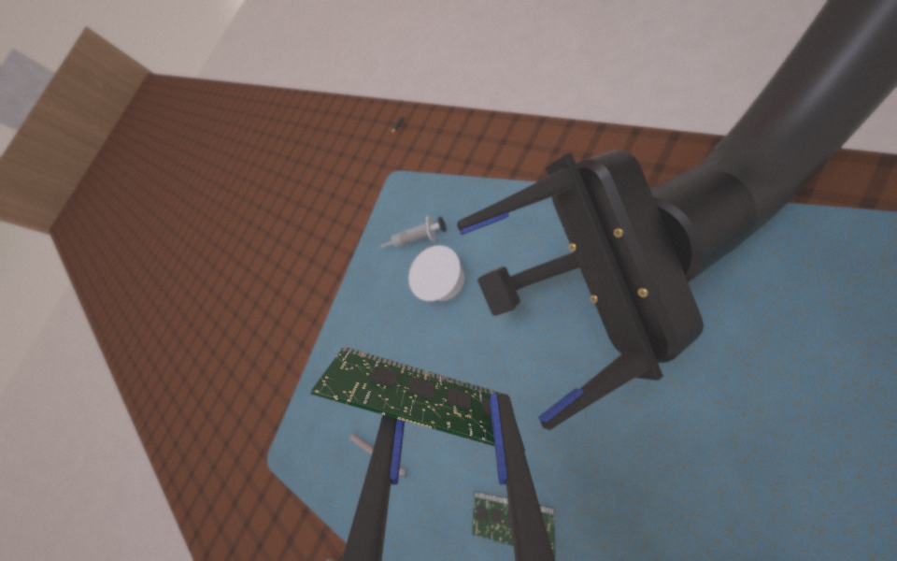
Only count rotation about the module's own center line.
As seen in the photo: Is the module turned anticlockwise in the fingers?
No
